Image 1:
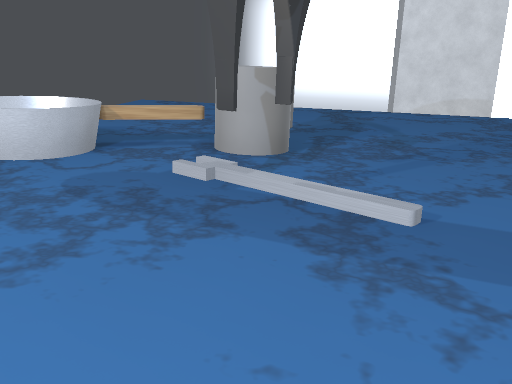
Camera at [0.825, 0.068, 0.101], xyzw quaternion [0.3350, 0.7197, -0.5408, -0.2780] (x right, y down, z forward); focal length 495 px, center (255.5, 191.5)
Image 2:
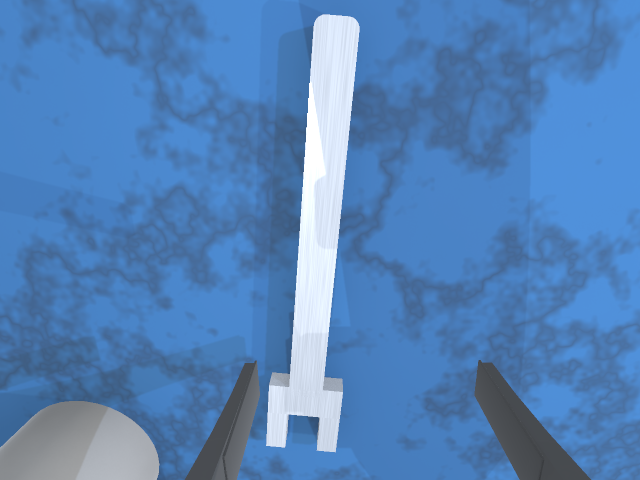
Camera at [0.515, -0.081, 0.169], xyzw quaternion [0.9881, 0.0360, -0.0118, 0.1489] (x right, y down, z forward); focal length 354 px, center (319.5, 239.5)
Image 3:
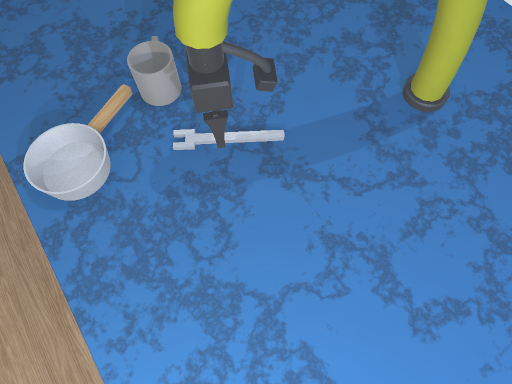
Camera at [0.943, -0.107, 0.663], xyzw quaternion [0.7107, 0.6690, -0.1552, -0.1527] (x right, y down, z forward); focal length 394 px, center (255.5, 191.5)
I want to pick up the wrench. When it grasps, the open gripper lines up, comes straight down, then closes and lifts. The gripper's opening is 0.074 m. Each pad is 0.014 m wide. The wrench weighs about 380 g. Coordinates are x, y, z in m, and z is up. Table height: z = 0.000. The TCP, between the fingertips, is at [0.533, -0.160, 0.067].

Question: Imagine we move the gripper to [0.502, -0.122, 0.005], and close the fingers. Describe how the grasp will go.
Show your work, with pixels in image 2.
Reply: Open fingertips: [222, 220] and [376, 217]
Their height above the table: 0.005 m
Way in: clear.
The fingers overlap it by 0.006 m from their tips.
Width at the pads: 0.018 m
Once gripped, the pads press on it head-on.
Weight: about 380 g
Center of mass: [314, 287], 0.036 m horizontally from the middle of where it's gripped
The pads can hold that.
Answer: It's held firmly, and lifts cleanly.

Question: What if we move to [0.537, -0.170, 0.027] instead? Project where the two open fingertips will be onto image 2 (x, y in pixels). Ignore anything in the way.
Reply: [284, 338] and [447, 337]

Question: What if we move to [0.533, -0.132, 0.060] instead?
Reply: [264, 294] and [485, 291]

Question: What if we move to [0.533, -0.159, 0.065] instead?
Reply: [259, 371] and [474, 371]

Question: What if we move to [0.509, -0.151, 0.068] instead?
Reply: [185, 351] and [409, 350]

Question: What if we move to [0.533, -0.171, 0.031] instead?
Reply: [273, 346] and [439, 345]

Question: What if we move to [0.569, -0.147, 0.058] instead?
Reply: [364, 337] and [577, 336]

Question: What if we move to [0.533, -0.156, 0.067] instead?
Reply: [258, 367] and [478, 366]
